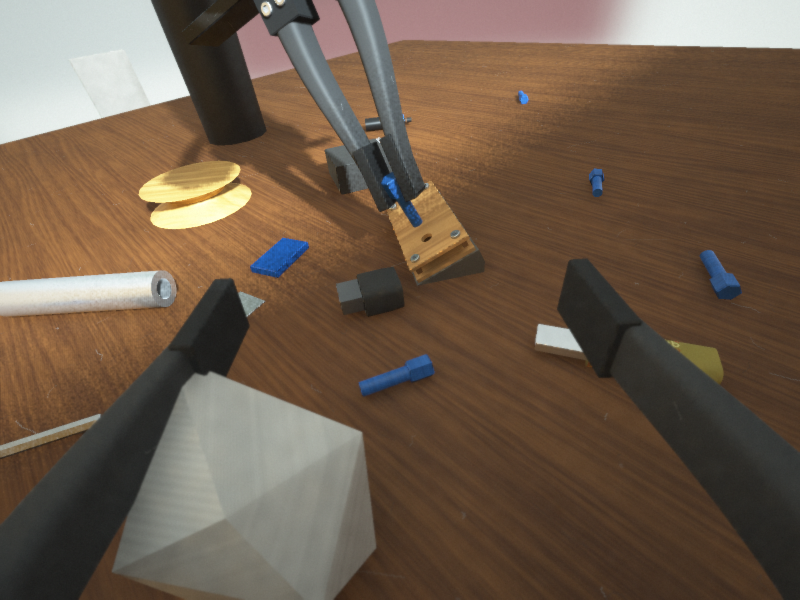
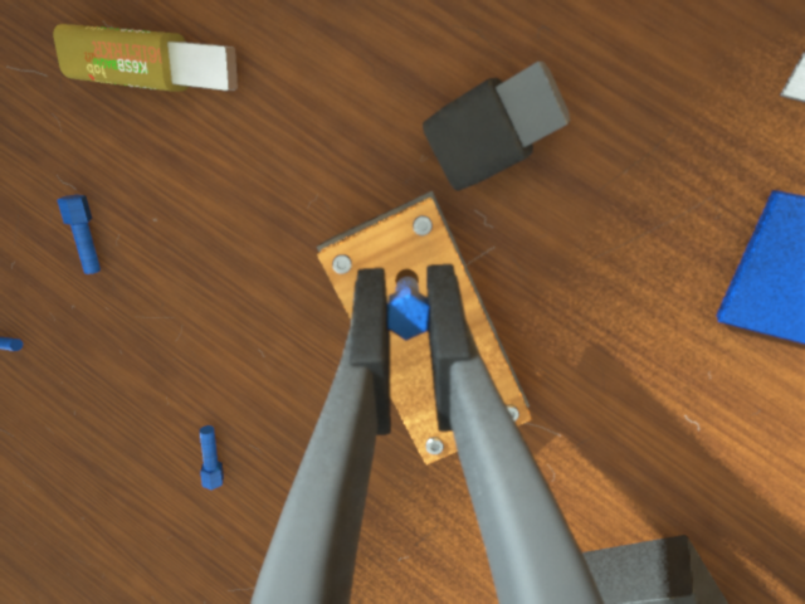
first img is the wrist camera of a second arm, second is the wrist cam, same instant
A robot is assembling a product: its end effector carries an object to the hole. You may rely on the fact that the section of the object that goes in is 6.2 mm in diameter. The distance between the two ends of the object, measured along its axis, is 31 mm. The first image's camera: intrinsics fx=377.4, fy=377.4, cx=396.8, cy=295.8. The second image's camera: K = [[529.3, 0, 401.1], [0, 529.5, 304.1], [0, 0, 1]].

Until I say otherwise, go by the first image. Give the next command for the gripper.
It's lined up and straight, so guide it straight in.
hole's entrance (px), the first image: (426, 237)
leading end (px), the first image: (417, 223)
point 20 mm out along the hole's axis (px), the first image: (410, 211)
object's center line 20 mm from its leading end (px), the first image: (400, 195)
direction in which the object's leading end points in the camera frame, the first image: [0.48, 0.60, 0.64]
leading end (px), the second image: (407, 288)
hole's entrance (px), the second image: (407, 280)
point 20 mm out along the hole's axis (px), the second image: (407, 295)
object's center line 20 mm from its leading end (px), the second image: (407, 305)
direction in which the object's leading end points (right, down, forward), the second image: [0.01, -0.23, 0.97]
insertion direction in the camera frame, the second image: [0.00, -0.24, 0.97]
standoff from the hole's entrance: 11.3 mm
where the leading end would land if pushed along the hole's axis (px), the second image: (407, 280)
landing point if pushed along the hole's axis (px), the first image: (426, 237)
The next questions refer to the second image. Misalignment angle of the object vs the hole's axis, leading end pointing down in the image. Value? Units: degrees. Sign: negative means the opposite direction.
0.4
